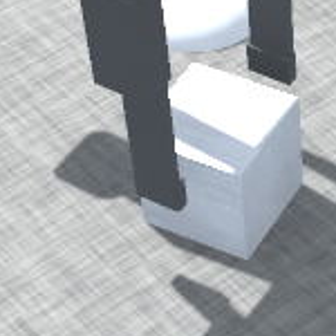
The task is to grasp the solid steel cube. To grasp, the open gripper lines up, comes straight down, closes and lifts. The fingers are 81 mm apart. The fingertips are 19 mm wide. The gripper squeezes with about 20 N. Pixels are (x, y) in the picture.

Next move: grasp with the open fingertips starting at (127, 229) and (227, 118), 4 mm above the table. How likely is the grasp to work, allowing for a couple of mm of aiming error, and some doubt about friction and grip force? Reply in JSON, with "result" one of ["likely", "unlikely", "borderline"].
{"result": "borderline"}
